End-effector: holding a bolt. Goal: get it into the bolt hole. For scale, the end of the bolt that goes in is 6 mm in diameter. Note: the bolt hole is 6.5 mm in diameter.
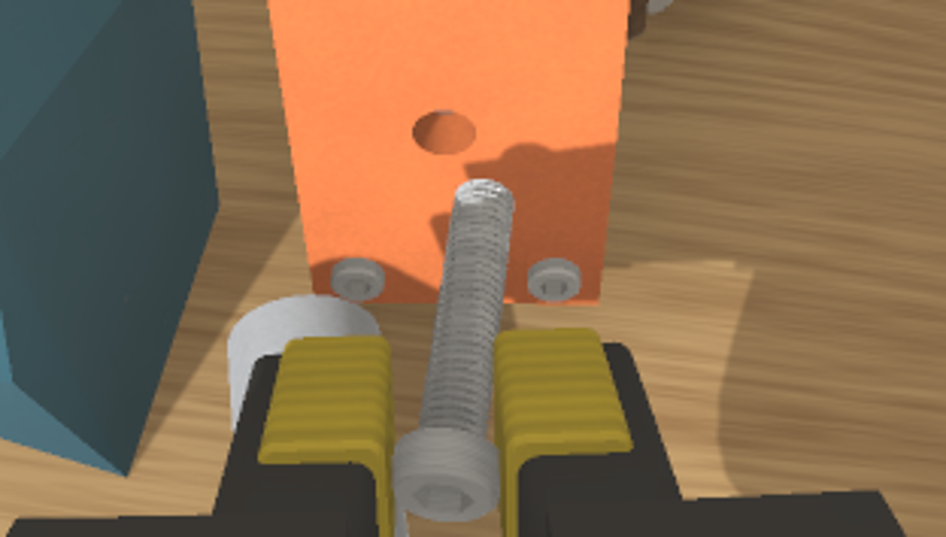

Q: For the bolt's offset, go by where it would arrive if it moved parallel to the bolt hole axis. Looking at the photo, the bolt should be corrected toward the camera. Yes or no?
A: No
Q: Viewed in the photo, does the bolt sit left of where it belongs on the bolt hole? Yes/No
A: No
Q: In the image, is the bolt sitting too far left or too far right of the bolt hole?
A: Right
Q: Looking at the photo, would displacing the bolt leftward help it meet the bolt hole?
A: Yes
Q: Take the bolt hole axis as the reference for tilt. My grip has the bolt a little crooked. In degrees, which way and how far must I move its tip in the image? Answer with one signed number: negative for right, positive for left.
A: 6°
